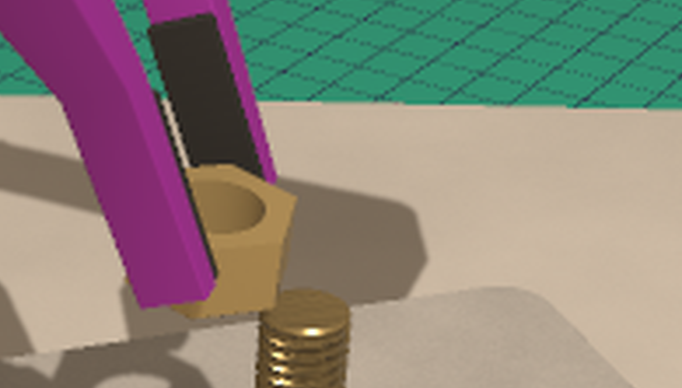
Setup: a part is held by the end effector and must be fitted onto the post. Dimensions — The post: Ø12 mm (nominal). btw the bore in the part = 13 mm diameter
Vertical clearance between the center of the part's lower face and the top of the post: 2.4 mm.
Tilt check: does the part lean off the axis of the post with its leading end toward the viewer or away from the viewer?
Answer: Away

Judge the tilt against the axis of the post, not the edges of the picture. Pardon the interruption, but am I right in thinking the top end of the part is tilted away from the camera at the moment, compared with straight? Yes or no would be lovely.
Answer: No

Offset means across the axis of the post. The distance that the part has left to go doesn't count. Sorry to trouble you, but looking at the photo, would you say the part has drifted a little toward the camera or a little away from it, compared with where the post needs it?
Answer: away

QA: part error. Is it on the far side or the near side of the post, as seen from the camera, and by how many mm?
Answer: Far side, 3.6 mm

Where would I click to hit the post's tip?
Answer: (305, 309)

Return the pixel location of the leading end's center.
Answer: (206, 274)

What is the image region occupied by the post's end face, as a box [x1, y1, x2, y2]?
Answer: [260, 287, 351, 331]

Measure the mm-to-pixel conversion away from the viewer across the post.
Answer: 3.9

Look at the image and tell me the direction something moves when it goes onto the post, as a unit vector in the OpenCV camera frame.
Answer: [0.01, 0.82, 0.57]

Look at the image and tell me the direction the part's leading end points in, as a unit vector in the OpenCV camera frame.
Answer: [-0.04, 0.77, 0.63]

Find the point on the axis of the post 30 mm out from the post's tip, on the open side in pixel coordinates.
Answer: (321, 89)

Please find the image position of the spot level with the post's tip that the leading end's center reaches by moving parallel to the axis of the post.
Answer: (205, 290)
